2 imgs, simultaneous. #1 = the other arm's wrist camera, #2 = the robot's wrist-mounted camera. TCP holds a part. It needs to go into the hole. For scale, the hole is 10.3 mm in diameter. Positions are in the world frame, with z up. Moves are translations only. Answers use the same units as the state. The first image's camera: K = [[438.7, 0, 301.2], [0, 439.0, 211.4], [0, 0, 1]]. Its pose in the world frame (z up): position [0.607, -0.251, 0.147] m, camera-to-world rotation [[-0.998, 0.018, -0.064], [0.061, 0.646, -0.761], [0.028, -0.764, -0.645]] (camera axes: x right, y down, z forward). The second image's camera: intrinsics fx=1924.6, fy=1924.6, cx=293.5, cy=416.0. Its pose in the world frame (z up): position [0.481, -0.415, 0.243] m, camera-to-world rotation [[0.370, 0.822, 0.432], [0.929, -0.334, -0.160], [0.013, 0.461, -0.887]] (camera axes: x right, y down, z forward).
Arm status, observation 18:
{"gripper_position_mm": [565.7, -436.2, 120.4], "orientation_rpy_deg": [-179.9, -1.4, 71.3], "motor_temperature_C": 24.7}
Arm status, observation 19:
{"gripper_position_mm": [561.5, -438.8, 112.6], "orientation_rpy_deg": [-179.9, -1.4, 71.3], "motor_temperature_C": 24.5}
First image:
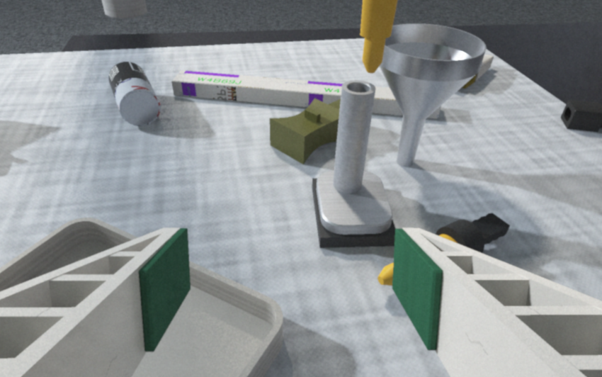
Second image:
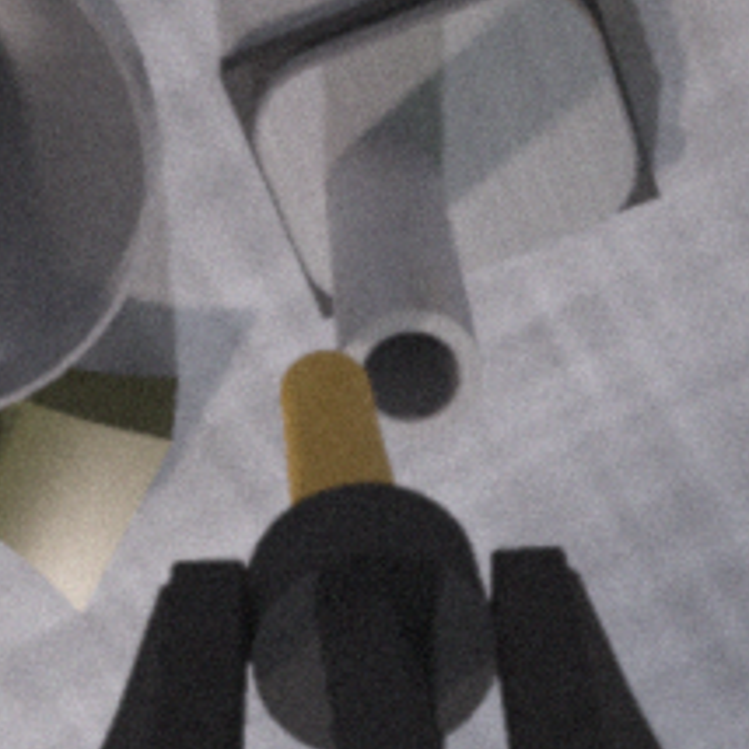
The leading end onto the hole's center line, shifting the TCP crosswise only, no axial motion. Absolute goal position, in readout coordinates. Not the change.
[567.8, -431.1, 112.6]
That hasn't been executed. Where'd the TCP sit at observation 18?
[565.7, -436.2, 120.4]
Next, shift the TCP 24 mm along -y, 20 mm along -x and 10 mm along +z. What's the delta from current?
[-20.0, -24.0, 10.0]
